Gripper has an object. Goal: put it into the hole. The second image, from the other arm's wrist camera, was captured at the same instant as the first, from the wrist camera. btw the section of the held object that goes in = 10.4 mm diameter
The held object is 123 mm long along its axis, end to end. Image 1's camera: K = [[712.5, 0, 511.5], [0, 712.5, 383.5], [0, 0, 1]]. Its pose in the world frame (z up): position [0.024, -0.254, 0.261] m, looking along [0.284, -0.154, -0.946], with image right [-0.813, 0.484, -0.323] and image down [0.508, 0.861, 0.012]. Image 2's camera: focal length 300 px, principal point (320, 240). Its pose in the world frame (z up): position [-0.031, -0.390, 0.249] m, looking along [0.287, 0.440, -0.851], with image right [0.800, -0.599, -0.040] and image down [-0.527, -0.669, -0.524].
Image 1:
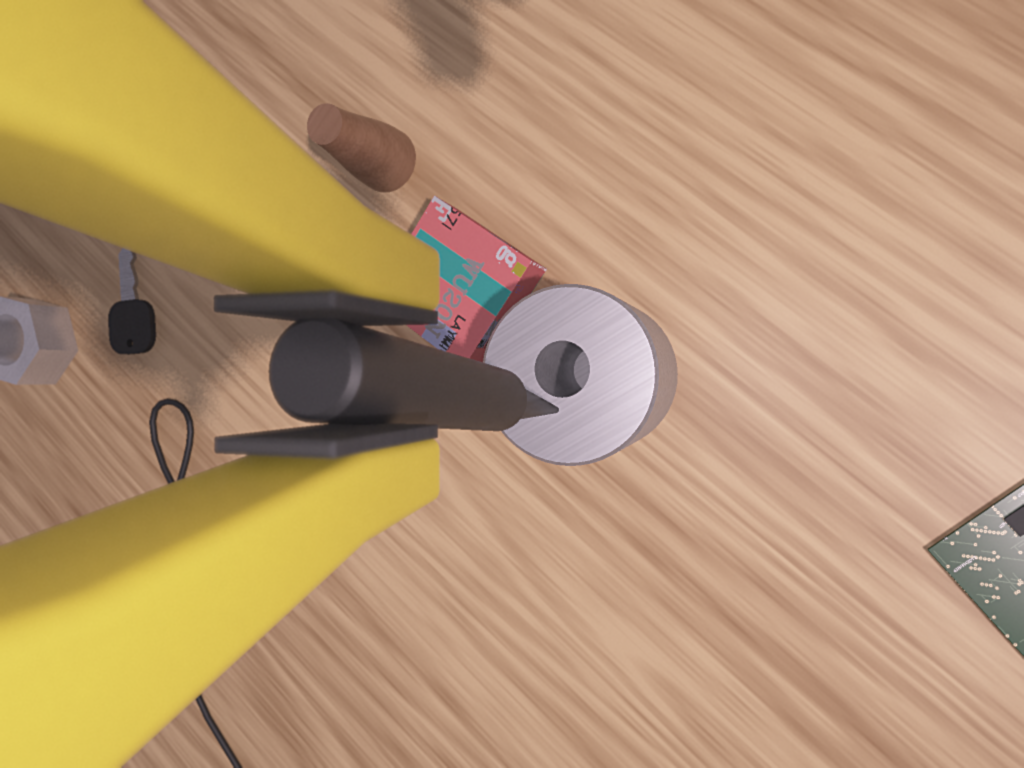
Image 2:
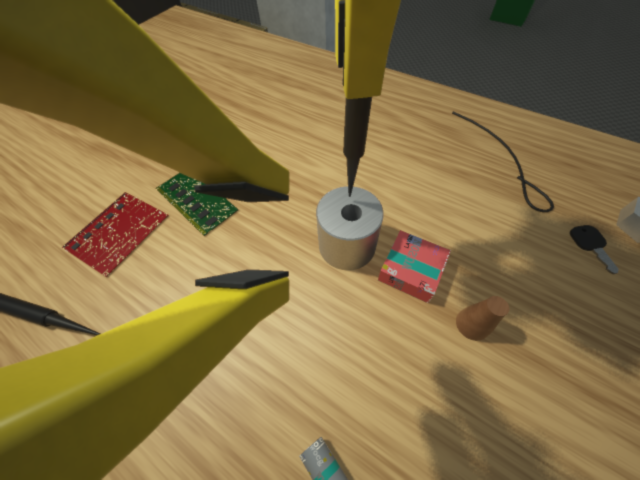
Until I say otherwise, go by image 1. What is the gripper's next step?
Swing the object's back end 5° toward the bottom of the picture, pivoting on its tip. Shift the object 12 mm toward the top of the picture. Then slide it straight in.
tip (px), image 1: (555, 409)
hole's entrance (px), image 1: (561, 369)
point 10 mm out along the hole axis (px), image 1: (552, 368)
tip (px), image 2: (349, 195)
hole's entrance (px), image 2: (351, 212)
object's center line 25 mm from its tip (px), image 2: (351, 176)
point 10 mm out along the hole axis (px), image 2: (352, 204)
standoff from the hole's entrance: 7 mm
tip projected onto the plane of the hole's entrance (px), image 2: (349, 201)
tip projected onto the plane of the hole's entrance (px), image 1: (561, 408)
